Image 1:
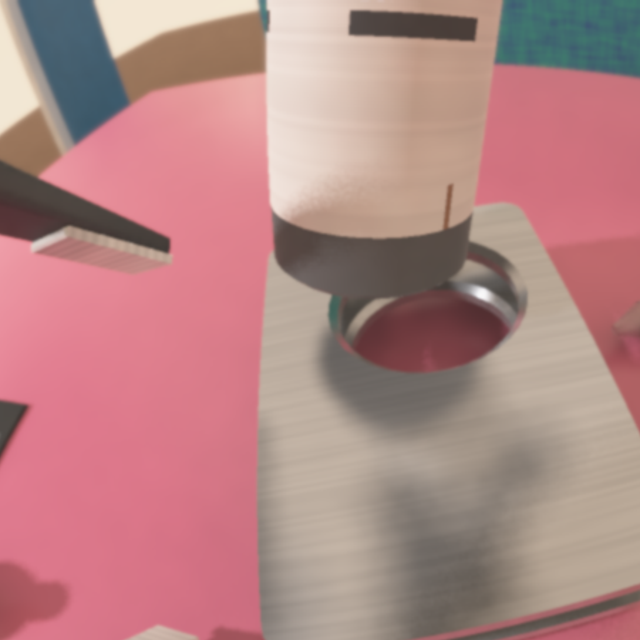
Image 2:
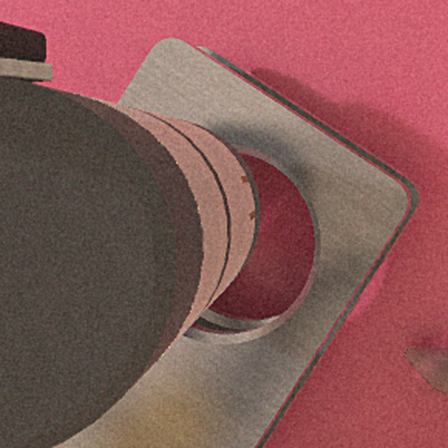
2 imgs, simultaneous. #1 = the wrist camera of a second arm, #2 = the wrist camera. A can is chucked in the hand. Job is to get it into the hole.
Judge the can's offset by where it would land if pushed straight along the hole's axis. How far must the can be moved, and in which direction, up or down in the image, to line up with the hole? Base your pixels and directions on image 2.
9.9 mm down
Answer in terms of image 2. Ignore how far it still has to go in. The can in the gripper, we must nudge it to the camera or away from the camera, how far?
To the camera, 6.3 mm.
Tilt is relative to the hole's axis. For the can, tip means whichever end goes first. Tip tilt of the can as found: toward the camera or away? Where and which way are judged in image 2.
As found, the tip is tilted 14° away from the camera.
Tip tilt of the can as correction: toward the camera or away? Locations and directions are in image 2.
As correction, the tip should be tilted 14° toward the camera.
